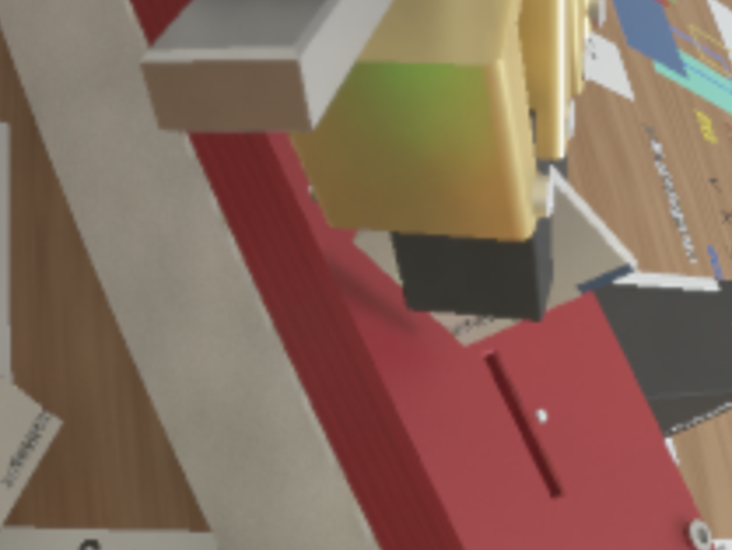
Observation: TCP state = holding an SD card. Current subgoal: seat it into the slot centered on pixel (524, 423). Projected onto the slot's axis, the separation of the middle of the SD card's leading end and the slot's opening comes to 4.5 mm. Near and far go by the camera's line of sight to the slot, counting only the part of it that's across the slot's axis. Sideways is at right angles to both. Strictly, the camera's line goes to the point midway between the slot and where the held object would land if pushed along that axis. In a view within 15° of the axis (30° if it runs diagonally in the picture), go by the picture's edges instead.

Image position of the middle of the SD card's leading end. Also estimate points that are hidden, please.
(411, 290)
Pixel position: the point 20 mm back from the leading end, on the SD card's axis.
(512, 239)
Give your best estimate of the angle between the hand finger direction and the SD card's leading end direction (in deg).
52
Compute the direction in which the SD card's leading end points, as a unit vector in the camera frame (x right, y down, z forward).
[-0.74, 0.23, 0.64]
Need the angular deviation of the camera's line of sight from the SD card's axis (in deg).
49
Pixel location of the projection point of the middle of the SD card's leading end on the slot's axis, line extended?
(544, 413)
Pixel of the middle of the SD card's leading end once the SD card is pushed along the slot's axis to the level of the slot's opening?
(392, 303)
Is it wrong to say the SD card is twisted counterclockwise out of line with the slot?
No
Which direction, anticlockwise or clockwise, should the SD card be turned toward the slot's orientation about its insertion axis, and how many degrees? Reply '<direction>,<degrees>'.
clockwise,37
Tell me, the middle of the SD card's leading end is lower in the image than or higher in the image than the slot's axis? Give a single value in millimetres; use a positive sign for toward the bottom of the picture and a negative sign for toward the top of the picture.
-26
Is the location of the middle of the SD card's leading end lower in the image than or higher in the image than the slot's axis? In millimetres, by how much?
26 mm higher
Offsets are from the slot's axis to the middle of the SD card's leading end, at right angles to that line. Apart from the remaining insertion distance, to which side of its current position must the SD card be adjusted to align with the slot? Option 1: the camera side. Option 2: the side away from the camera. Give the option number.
2
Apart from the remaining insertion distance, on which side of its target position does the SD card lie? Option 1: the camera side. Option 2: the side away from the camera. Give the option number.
1
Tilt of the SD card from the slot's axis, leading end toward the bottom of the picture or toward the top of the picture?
Up
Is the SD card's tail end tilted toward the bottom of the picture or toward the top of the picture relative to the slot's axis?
Down
